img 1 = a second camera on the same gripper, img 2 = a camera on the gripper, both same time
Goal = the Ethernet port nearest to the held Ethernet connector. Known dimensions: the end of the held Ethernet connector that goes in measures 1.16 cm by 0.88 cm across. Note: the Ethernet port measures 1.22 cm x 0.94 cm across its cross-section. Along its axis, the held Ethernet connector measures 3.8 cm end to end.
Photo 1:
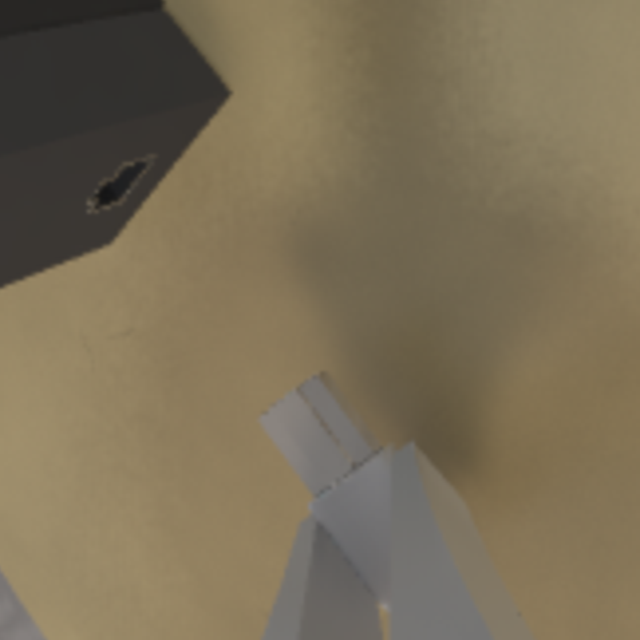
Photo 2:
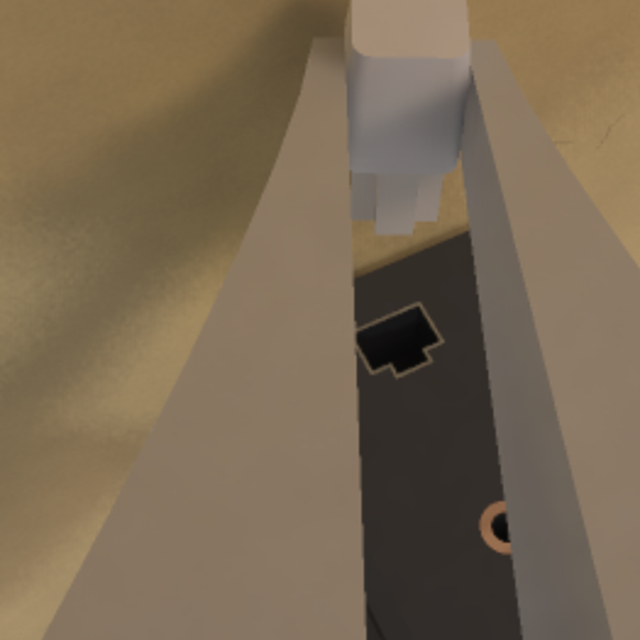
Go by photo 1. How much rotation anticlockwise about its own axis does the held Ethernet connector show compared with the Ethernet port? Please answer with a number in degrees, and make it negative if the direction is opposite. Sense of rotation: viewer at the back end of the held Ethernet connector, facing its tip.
-27
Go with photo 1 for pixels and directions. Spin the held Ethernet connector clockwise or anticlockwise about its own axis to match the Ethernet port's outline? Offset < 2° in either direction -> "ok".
anticlockwise
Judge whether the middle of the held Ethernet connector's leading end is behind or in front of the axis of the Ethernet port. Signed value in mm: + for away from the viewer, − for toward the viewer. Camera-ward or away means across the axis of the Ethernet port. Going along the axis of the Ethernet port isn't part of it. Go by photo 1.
-4
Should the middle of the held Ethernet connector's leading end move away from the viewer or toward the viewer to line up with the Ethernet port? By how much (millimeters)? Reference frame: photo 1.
away, 4 mm
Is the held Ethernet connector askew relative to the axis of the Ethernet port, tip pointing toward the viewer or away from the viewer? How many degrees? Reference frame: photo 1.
0°
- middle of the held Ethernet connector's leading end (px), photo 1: x=291, y=394
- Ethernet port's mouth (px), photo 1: x=122, y=184
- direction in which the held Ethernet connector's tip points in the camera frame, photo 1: [-0.59, -0.81, 0.03]
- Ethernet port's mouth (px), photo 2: x=395, y=337
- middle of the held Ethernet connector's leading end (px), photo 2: x=392, y=200
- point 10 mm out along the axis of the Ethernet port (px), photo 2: x=399, y=306
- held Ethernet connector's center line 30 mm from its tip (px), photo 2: x=405, y=59
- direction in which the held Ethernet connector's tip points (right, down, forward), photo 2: [0.00, 0.66, 0.75]
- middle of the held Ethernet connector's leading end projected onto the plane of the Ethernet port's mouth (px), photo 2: x=377, y=358
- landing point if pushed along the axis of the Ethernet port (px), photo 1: x=126, y=170
